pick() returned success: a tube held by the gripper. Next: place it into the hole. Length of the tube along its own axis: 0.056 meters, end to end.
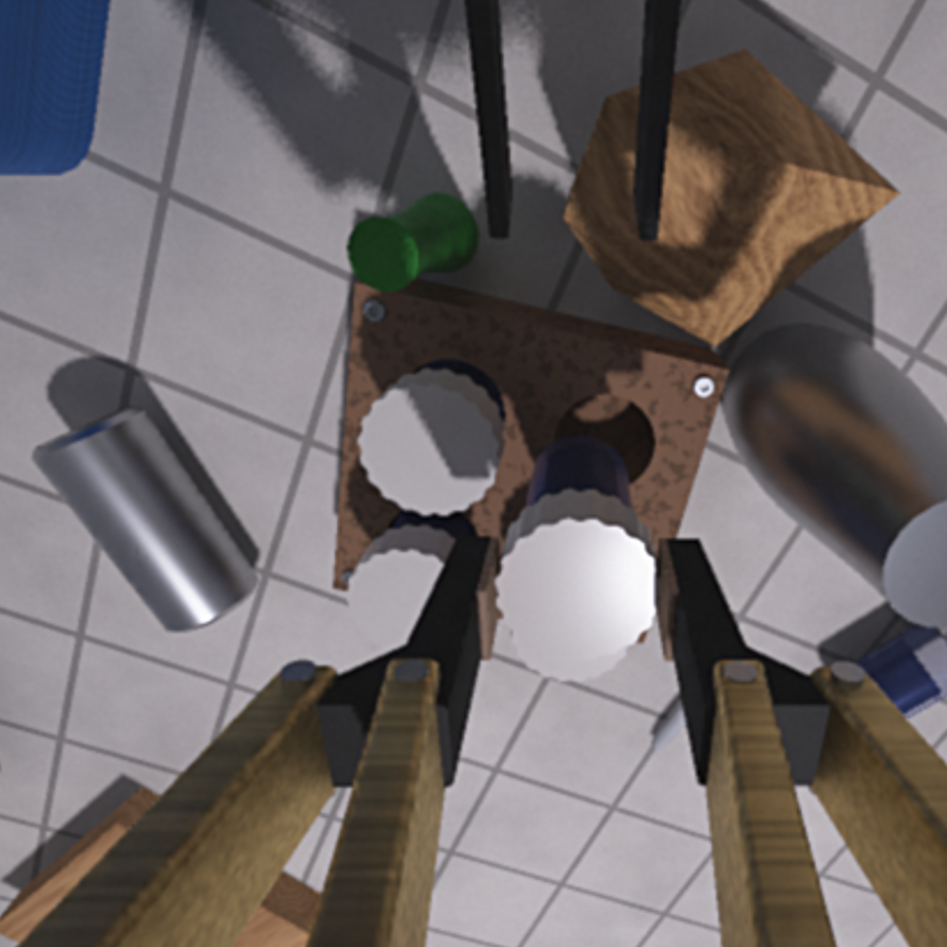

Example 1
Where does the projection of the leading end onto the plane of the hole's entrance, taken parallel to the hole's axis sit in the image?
(580, 463)
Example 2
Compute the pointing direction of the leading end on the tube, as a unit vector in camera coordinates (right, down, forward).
[-0.03, -0.45, 0.89]
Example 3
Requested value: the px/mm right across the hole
3.6
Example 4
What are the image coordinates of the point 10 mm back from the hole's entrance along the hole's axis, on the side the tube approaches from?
(605, 457)
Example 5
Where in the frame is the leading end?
(579, 480)
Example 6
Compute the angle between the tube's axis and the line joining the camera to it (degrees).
22°
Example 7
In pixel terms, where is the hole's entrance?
(604, 444)
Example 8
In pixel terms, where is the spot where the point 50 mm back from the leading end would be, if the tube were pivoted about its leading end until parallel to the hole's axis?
(578, 576)
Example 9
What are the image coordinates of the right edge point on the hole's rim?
(655, 442)
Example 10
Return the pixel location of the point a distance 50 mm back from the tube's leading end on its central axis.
(578, 576)
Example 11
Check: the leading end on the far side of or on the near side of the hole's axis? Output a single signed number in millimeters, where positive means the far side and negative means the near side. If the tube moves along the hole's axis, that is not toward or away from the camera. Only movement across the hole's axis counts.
+5.5
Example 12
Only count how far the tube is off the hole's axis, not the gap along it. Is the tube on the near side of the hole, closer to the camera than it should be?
No
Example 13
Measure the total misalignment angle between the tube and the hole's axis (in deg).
0°
